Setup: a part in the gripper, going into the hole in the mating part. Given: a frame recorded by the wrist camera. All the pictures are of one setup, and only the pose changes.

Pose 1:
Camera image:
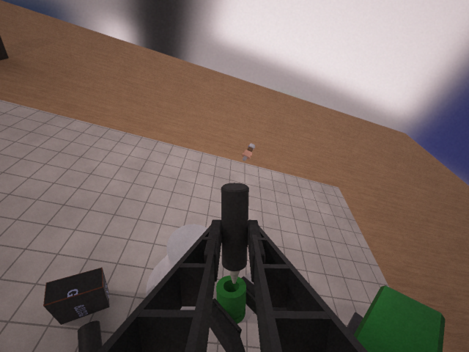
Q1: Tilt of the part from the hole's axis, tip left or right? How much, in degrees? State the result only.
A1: 0.0 degrees
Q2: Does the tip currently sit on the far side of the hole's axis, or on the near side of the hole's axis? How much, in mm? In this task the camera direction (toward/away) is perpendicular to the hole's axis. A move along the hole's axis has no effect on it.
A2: 0.2 mm to the far side
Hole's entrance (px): x=231, y=285

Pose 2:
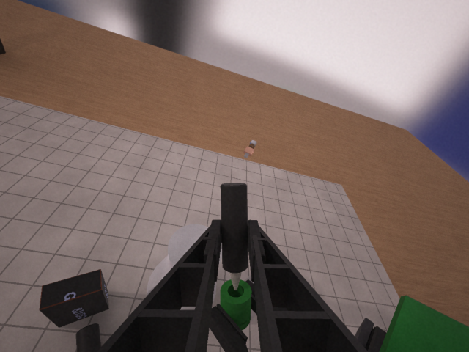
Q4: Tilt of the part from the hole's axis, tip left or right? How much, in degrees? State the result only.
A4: 1.8 degrees right
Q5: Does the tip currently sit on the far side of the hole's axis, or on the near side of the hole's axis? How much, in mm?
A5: 0.0 mm
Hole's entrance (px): x=235, y=290

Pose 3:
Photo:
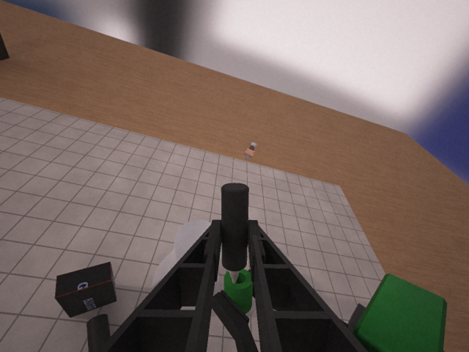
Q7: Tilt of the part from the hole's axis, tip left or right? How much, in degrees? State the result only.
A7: 0.0 degrees
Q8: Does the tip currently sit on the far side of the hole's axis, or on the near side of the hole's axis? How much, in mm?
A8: 5.2 mm to the near side
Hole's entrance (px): x=238, y=277

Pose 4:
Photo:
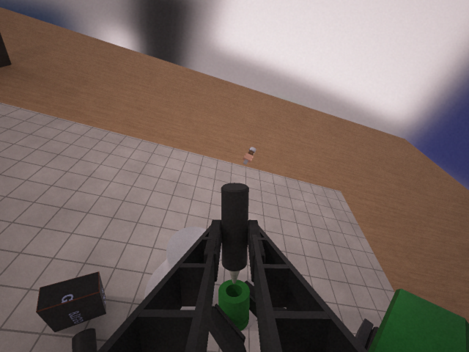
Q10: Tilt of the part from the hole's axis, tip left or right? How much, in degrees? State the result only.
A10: 0.0 degrees
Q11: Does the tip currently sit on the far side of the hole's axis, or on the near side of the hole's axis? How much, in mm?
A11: 7.5 mm to the far side
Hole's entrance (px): x=234, y=290

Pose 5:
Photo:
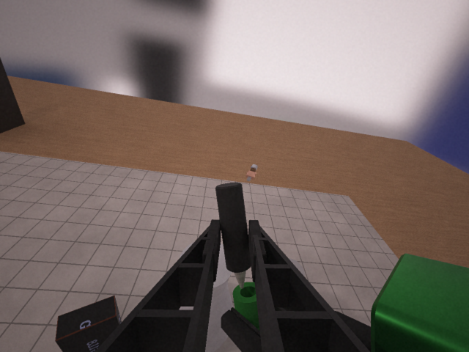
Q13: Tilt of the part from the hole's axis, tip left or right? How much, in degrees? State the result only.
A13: 0.0 degrees
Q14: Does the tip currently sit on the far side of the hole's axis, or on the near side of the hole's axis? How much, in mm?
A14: 2.0 mm to the far side
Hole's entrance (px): x=248, y=291
